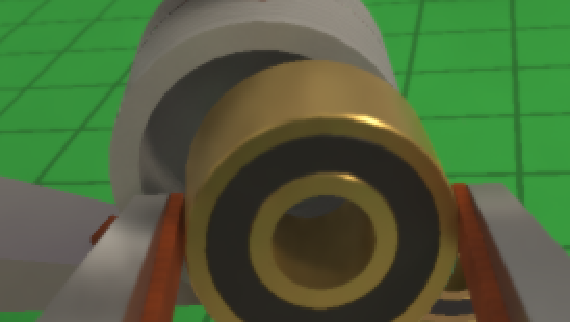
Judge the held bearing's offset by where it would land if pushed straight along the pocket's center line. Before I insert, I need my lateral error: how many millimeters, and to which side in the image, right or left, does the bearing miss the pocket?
7.0 mm, right

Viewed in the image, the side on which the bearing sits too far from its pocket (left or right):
Right

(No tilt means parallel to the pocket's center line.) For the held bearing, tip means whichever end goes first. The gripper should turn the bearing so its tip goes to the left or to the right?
So the tip goes to the right.
